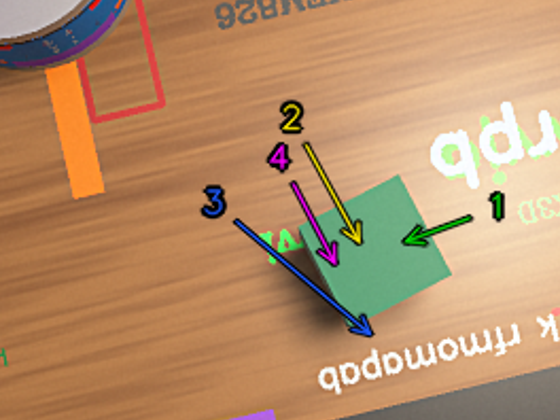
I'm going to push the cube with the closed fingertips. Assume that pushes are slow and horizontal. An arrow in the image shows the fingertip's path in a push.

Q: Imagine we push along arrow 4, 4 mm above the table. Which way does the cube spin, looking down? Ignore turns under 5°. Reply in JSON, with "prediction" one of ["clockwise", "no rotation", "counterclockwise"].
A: {"prediction": "counterclockwise"}
